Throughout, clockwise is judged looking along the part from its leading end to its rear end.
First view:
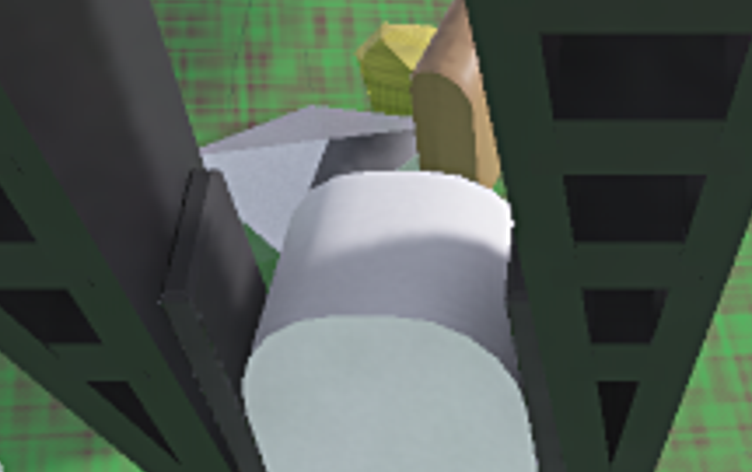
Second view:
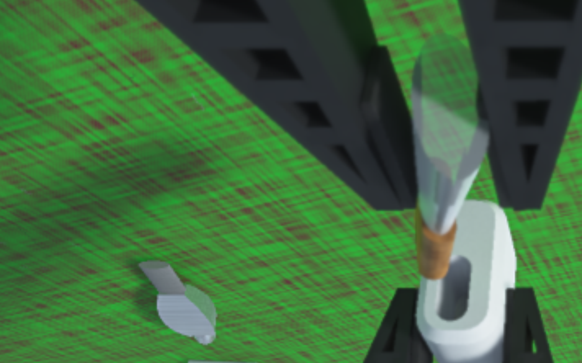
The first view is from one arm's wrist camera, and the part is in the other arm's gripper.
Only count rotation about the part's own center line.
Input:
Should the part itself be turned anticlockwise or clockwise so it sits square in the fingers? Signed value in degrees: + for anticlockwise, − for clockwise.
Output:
7
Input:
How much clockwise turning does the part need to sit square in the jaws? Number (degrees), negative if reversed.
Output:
-7
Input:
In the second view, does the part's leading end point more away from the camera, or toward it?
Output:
Away
